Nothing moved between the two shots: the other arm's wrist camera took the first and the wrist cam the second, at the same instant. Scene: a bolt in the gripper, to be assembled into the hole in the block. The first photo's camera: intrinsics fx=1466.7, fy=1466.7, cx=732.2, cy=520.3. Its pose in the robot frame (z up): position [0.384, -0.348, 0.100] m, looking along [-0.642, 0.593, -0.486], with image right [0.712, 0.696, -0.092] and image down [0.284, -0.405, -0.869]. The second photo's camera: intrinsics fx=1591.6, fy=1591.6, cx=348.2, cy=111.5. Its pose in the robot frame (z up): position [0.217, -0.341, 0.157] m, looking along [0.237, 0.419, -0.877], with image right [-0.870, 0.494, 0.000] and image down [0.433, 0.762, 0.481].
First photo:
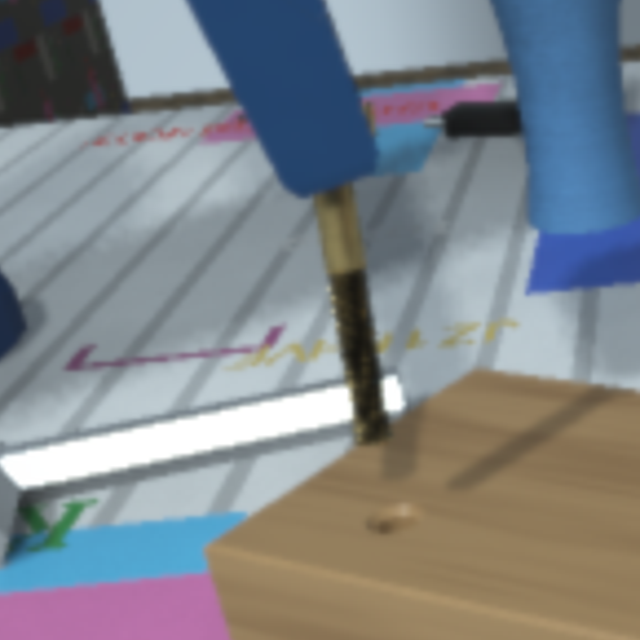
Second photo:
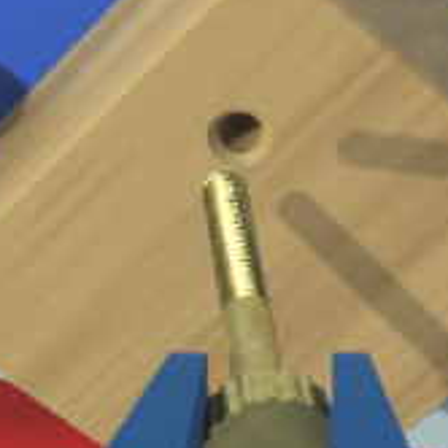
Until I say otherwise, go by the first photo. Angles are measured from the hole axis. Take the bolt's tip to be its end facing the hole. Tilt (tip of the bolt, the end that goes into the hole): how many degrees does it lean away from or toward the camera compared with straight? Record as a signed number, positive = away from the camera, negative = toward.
-9.5°
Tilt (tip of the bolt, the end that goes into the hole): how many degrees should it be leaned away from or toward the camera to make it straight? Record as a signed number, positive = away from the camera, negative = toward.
9.5°
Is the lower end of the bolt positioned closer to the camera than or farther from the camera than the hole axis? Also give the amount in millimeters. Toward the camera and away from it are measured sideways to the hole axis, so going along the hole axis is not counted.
closer, 0.8 mm
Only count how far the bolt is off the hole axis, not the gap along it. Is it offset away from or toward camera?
Toward
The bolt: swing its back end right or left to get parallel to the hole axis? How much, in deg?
left, 3.8°
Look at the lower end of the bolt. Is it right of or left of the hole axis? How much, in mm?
left, 0.3 mm
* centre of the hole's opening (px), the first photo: (395, 518)
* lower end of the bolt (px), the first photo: (373, 441)
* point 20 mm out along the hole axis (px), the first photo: (353, 338)
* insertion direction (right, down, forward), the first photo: [0.09, 0.87, 0.49]
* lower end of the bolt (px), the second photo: (224, 188)
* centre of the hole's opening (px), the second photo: (240, 138)
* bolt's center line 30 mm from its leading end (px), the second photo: (266, 426)
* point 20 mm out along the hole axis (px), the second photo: (226, 260)
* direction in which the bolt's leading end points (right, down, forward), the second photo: [-0.17, -0.53, 0.83]
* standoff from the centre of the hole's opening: 9.4 mm
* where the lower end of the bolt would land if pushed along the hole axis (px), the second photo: (231, 135)
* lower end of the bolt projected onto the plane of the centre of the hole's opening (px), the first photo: (393, 522)
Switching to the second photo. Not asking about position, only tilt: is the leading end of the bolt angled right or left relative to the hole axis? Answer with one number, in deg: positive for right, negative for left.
-9.9
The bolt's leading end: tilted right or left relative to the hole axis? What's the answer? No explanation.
left
